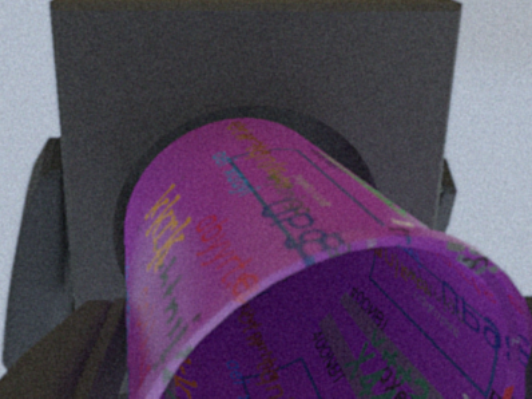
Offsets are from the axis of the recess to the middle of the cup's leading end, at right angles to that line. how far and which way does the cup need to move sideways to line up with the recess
3 mm right

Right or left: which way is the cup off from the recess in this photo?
It's off to the left.

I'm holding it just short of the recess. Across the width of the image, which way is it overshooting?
To the left.

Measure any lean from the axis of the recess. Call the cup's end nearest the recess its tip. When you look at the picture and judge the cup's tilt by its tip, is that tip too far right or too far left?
The tip is too far left.

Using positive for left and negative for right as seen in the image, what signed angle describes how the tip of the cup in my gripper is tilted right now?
12°

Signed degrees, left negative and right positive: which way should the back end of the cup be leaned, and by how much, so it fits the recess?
-12°

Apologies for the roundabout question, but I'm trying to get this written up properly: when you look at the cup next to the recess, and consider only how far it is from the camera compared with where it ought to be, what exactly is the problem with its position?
It's too close to the camera

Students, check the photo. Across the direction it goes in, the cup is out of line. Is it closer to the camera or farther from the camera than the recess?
Closer

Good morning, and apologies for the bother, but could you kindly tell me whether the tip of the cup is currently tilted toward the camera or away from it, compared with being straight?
Toward
